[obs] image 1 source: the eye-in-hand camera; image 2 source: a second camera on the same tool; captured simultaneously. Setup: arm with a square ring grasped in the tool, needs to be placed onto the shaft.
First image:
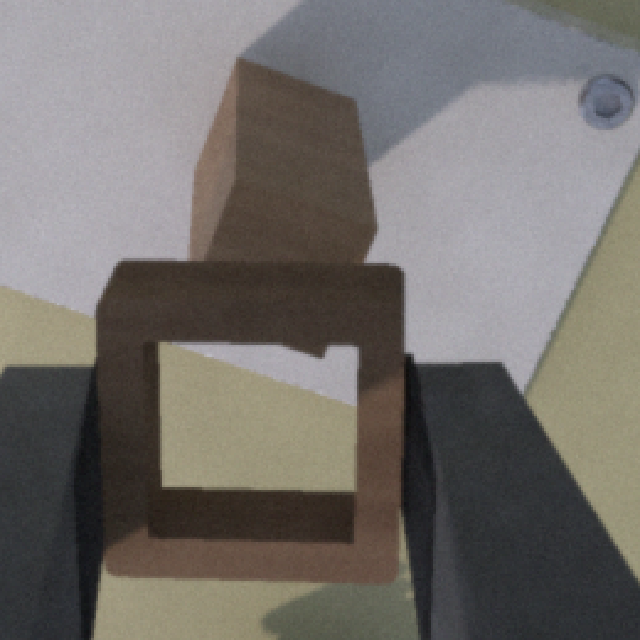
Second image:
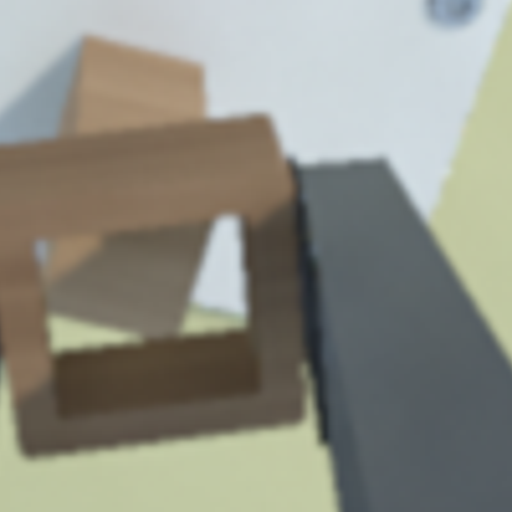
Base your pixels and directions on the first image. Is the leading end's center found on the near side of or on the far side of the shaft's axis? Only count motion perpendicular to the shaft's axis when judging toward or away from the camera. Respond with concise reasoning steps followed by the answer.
The first image: leading end at [259, 397], shaft at [280, 271]
The second image: leading end at [140, 254], shaft at [126, 266]
Let g be the gap along the axis, d the offset away from the first image's camera, and s the offset to the right in the first image
s ≈ -1.9 mm
In the first image it looks 9.9 mm out along the axis: 0.36 g + 0.93 d + 0.02 s = 9.9
In the second image it looks -1.0 mm out along the axis: 0.44 g - 0.89 d + 0.12 s = -1.0
Solving: g = 11.1 mm, d = 6.4 mm
Final answer: far side

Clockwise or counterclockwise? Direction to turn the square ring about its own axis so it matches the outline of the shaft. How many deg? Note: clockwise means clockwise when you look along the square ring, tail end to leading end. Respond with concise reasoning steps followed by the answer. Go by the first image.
Across its leading end, its midline runs from [117, 394] to [402, 400]
Matched to the shaft, that would run from [125, 347] to [391, 447]
So it's rolled about 21° counterclockwise
Final answer: clockwise, 21°

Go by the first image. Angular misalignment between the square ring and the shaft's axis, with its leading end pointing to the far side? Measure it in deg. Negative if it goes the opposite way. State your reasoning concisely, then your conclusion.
Leading end at [259, 397]
10 mm back along its center line: [250, 445]
If it were straight, that would be at [259, 454]
The difference has a component of 9.0 px to the near side
At about 12.06 px/mm, that's 9.0 / 12.06 = 0.7 mm
Its tail end leans asin(0.7 / 10) = 4° that way, so its leading end points to the far side
Final answer: 4

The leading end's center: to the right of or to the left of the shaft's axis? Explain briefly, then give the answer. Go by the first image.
Leading end at [259, 397], shaft at [280, 271]
Gap along the axis ≈ 11.0 mm
Pushed straight on, it lands at [258, 342]
Its miss has a component of 23.3 px left
Scale that way ≈ 12.01 px/mm
Offset = 23.3 / 12.01 = 1.9 mm
Final answer: left

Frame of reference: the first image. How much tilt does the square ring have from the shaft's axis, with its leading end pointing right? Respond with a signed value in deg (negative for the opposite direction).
4
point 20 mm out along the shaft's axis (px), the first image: [284, 369]
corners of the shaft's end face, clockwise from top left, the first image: [235, 178], [378, 229], [322, 360], [183, 312]
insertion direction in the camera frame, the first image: [-0.01, -0.44, 0.90]
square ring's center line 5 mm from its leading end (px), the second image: [145, 287]
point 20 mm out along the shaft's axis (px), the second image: [125, 383]
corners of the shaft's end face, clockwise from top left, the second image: [73, 184], [217, 220], [177, 345], [37, 312]
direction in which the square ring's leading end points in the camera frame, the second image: [-0.09, -0.50, 0.86]
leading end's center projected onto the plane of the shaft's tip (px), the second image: [140, 196]

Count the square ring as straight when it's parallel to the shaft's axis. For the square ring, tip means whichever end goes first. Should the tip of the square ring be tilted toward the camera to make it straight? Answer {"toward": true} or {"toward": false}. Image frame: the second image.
{"toward": false}

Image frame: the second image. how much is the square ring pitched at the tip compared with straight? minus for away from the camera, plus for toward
+4°

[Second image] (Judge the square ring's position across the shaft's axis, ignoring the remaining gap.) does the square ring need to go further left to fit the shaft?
yes

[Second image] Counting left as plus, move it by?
1.1 mm
